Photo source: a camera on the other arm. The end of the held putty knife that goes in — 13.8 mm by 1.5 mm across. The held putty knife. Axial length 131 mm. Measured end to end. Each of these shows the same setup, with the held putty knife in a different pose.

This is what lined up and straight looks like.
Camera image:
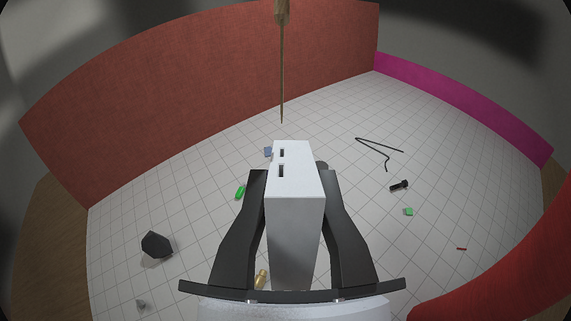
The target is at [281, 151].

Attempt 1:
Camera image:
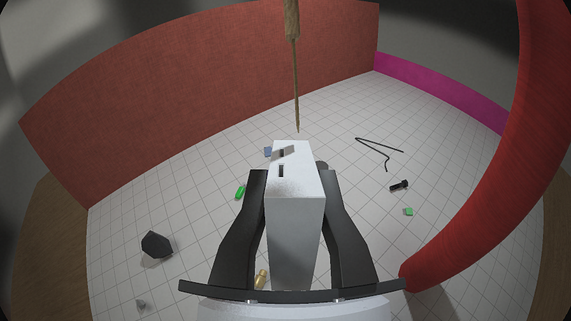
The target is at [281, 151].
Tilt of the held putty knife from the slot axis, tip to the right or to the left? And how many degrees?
4° right

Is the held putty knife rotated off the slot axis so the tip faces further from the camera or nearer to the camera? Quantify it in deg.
1° nearer

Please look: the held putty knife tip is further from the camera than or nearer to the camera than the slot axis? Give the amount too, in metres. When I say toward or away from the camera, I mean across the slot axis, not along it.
0.0112 m further

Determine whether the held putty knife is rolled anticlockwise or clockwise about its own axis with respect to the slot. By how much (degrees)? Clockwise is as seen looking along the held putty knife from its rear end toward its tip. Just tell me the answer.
1° anticlockwise

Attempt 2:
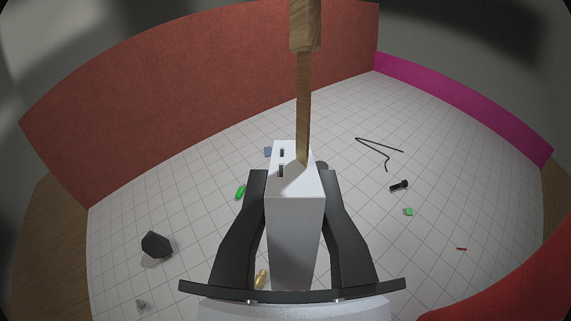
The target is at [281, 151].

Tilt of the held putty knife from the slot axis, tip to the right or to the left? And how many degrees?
0°

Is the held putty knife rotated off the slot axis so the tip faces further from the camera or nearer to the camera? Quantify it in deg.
0°

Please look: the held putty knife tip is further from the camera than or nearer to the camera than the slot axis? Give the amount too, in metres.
0.0165 m nearer

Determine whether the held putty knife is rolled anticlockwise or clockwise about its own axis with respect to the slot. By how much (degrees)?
21° anticlockwise

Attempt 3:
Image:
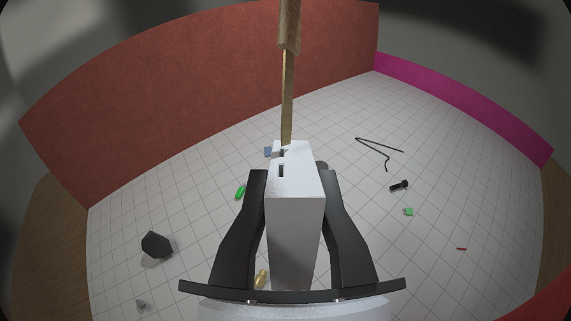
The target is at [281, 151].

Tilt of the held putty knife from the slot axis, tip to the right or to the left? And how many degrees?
2° left

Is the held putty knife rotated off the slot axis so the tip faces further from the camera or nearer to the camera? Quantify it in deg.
12° nearer

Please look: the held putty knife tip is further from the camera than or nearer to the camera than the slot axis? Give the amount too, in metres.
0.0001 m further

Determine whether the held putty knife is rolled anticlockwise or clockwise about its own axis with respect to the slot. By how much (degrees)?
24° clockwise

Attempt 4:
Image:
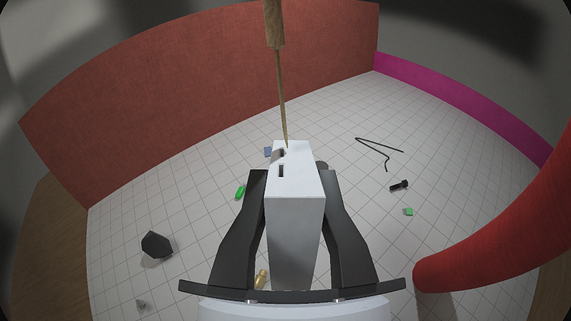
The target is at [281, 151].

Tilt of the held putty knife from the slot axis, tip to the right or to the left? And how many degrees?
5° right

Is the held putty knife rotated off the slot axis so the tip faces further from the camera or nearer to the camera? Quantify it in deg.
11° further

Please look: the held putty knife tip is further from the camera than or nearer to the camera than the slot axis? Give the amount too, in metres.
0.0044 m further

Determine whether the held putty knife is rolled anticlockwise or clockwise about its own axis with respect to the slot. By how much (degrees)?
7° anticlockwise

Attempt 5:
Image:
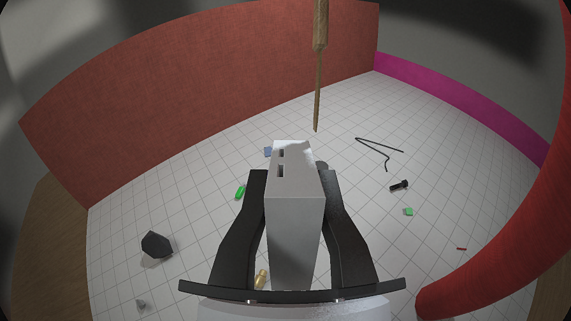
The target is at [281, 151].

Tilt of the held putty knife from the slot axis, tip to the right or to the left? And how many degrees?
2° left

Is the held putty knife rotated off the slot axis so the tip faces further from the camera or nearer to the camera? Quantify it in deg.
5° nearer

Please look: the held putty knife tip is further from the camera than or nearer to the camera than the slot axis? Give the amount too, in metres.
0.0245 m further

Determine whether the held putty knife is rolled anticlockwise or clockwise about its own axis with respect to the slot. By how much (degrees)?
0°

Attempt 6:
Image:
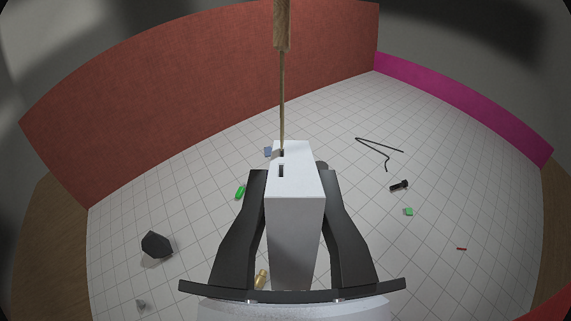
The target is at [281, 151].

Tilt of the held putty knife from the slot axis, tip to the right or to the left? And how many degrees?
0°

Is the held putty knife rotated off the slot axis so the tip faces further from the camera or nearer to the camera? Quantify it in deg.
1° further

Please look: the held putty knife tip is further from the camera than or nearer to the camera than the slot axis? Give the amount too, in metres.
0.0025 m further

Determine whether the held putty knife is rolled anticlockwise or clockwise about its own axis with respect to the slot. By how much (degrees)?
4° clockwise

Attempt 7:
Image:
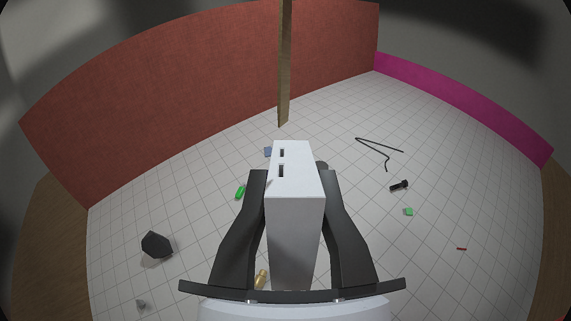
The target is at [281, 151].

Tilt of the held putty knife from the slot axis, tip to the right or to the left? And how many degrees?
1° left

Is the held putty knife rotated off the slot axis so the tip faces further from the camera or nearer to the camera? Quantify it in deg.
0°

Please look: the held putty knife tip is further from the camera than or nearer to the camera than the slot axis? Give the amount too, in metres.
0.0310 m nearer

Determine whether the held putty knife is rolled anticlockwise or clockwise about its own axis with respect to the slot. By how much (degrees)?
16° clockwise
